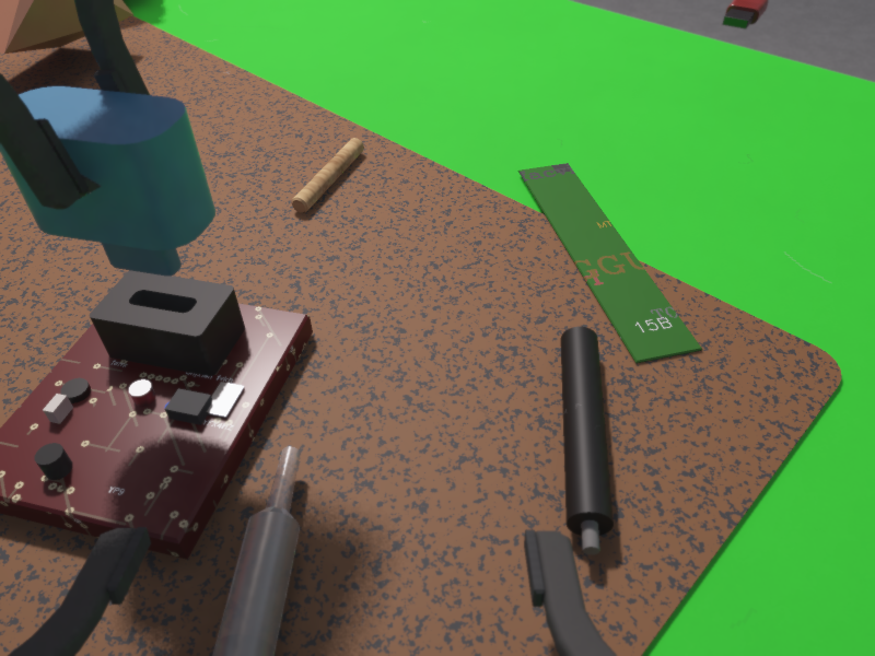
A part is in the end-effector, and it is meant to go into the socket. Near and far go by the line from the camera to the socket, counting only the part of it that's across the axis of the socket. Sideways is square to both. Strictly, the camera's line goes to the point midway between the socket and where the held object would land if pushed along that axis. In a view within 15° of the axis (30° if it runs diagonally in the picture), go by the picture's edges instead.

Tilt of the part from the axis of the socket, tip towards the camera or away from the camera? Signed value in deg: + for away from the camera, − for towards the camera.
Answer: 0

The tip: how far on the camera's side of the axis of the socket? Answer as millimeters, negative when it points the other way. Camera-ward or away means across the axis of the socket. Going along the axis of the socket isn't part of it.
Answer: 11.4
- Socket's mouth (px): (162, 301)
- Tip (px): (146, 266)
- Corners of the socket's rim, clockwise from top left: (138, 288), (199, 298), (188, 314), (125, 303)
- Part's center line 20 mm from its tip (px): (116, 190)
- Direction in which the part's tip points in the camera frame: [0.02, 0.72, 0.69]
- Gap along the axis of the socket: 19.6 mm
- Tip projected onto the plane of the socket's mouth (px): (171, 328)
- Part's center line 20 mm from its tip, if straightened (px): (117, 190)
